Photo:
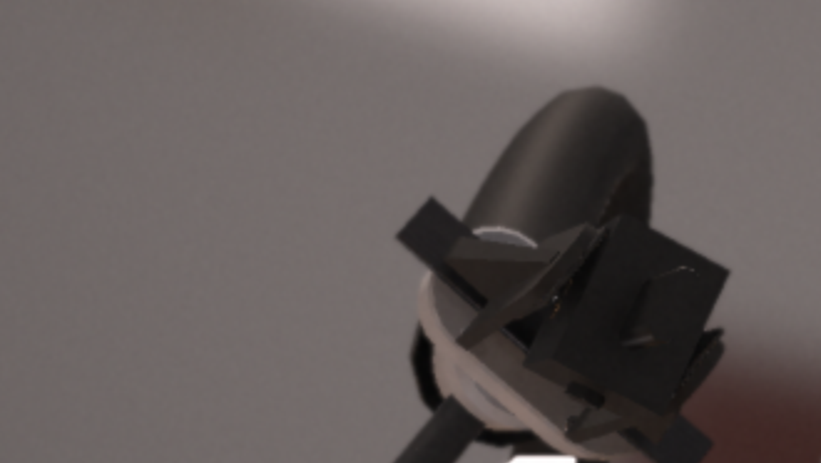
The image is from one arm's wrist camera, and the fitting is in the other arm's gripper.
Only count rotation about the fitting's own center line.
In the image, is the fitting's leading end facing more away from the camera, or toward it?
toward
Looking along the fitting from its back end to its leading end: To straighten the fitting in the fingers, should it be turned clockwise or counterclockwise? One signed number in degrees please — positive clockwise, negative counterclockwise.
-13
